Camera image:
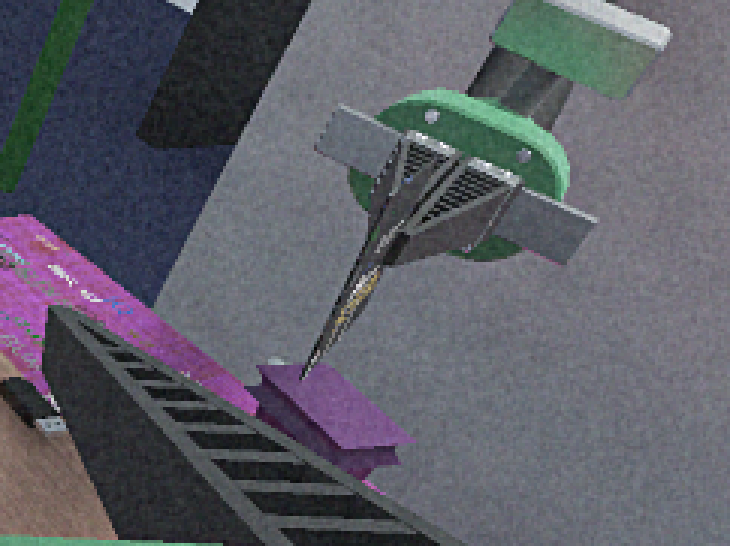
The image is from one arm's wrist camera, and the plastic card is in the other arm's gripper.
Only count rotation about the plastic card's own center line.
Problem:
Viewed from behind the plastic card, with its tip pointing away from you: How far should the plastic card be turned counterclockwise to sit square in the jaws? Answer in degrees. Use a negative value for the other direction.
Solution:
4.8
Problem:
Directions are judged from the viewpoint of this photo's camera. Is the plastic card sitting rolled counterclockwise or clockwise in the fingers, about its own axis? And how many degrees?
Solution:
Counterclockwise, 4.8°
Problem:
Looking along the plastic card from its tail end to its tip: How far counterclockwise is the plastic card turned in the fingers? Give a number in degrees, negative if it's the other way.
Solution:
-4.8
